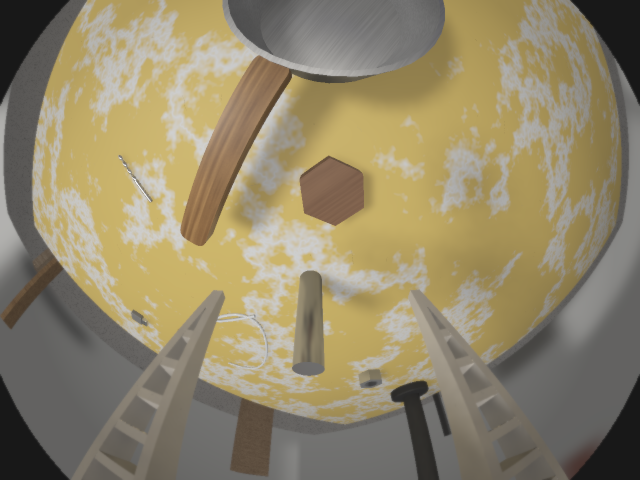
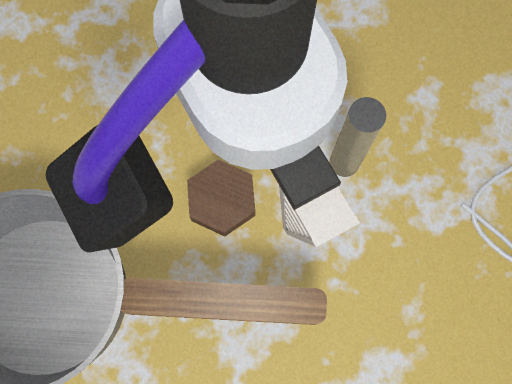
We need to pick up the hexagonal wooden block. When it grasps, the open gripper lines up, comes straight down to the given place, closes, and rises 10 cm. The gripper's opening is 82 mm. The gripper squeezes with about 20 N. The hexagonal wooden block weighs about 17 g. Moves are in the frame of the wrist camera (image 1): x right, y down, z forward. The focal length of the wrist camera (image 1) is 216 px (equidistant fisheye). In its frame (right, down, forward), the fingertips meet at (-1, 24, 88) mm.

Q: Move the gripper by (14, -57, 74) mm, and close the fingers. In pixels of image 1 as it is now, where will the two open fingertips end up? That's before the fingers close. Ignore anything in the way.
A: (283, 197) and (388, 198)

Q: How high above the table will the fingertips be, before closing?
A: 11 mm

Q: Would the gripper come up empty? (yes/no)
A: no

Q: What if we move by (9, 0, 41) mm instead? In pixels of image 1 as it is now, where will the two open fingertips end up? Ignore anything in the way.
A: (265, 279) and (396, 277)

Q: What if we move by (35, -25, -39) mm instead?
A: (285, 237) and (532, 238)

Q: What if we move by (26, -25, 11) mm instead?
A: (284, 238) and (446, 238)

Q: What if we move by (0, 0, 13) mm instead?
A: (235, 287) and (398, 286)

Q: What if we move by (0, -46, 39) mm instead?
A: (250, 204) and (384, 204)

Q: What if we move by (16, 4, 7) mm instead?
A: (262, 301) and (431, 295)

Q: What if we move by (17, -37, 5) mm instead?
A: (261, 211) and (436, 213)

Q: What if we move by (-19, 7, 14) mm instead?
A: (204, 298) and (360, 303)
